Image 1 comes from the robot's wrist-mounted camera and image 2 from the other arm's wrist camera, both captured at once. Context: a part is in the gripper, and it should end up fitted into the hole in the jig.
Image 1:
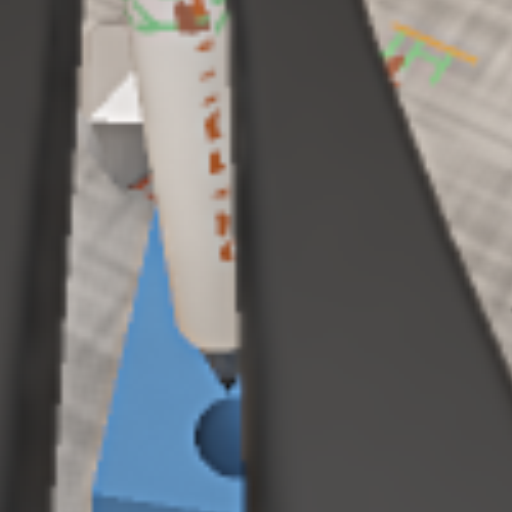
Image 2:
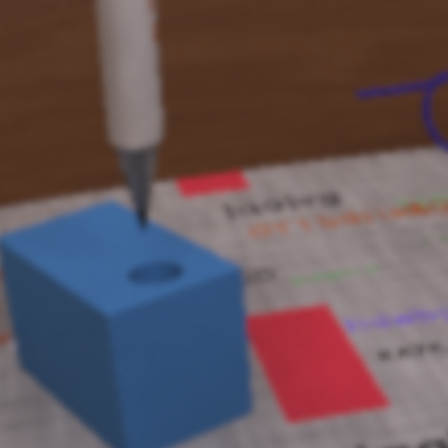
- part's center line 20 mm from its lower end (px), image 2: [136, 147]
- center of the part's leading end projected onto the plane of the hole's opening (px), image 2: [149, 276]
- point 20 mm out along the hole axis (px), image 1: [245, 345]
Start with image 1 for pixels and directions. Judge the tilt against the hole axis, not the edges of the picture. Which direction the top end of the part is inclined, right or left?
It is inclined to the left.
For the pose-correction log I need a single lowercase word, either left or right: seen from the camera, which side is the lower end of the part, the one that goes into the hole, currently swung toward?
right
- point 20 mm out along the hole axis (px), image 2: [145, 187]
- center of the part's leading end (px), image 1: [228, 387]
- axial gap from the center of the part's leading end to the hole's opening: 11 mm
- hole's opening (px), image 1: [239, 436]
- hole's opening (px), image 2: [155, 273]
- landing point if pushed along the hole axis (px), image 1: [225, 436]
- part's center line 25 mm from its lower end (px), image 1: [217, 298]
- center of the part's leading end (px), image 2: [143, 229]
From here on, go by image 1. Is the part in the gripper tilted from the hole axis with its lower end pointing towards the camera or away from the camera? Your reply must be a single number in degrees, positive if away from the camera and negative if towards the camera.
11
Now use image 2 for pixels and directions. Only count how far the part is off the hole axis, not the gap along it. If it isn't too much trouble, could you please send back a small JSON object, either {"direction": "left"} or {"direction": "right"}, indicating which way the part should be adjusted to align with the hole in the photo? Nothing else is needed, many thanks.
{"direction": "right"}
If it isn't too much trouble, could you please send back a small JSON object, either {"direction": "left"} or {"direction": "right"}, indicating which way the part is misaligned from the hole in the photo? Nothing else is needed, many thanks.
{"direction": "left"}
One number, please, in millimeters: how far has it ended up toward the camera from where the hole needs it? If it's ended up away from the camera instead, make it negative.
+1 mm
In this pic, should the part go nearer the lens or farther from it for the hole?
Farther
